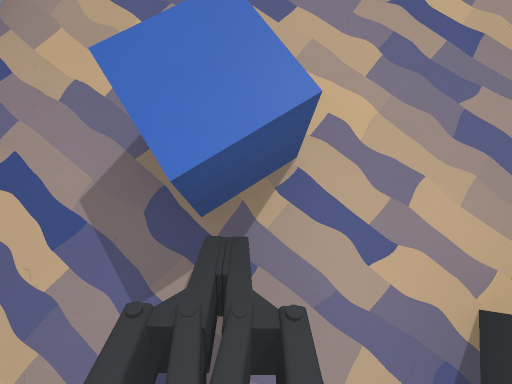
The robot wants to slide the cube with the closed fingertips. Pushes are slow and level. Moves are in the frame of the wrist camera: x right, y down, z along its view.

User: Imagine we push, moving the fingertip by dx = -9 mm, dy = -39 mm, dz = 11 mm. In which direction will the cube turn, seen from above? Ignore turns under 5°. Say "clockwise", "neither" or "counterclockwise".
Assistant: clockwise
